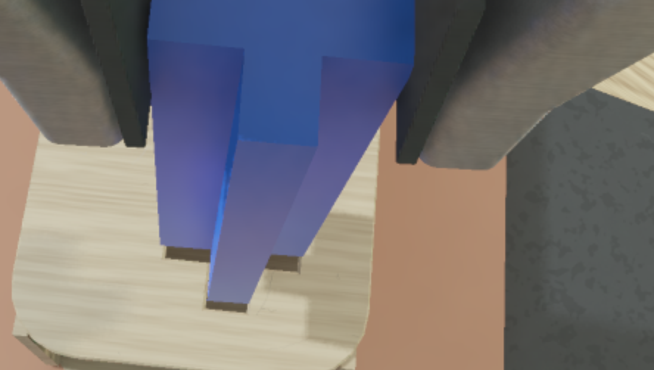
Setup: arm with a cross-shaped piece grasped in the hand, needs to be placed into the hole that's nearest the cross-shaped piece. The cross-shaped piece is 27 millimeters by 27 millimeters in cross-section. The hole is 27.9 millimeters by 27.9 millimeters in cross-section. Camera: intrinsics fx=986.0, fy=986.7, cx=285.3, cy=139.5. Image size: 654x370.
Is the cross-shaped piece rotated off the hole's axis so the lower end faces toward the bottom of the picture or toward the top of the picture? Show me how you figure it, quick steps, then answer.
Lower end at (233, 230)
50 mm back along its center line: (253, 148)
If it were straight, that would be at (240, 137)
The difference has a component of 10.7 px toward the bottom of the picture
At about 6.61 px/mm, that's 10.7 / 6.61 = 1.6 mm
Its top leans asin(1.6 / 50) = 2° that way, so its lower end points toward the top of the picture
Final answer: Up
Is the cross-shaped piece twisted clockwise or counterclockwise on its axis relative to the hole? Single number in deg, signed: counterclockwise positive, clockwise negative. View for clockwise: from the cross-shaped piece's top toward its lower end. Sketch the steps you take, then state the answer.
Across its lower end, its midline runs from (161, 225) to (304, 236)
Matched to the hole, that would run from (162, 222) to (304, 239)
So it's rolled about 2° counterclockwise
Final answer: 2
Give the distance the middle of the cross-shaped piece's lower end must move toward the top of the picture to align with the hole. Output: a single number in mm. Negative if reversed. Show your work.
Lower end at (233, 230), hole at (233, 244)
Gap along the axis ≈ 21.2 mm
Pushed straight in, it lands at (231, 257)
Its miss has a component of 13.1 px toward the bottom of the picture
Scale that way ≈ 4.65 px/mm
Offset = 13.1 / 4.65 = 2.8 mm
Final answer: 2.8
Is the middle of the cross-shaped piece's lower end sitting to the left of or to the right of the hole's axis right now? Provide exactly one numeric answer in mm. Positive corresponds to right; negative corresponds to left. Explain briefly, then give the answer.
Lower end at (233, 230), hole at (233, 244)
Gap along the axis ≈ 21.2 mm
Pushed straight in, it lands at (231, 257)
Its miss has a component of 1.7 px left
Scale that way ≈ 4.77 px/mm
Offset = 1.7 / 4.77 = 0.4 mm
Final answer: -0.4
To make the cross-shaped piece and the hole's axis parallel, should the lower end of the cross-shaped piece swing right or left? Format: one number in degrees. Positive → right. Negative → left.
2
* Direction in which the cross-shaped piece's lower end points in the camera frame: [-0.11, 0.32, 0.94]
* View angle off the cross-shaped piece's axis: 14 degrees
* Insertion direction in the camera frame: [-0.07, 0.35, 0.93]
